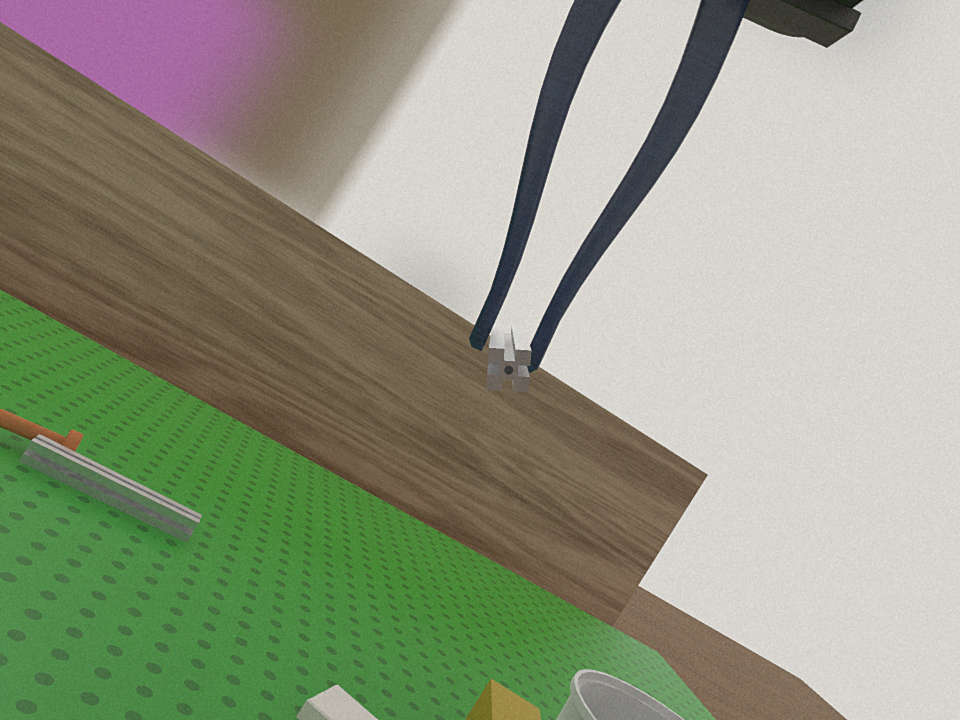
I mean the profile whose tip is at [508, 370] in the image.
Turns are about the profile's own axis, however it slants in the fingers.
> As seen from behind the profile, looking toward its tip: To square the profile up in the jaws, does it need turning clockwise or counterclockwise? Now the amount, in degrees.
20.6° counterclockwise
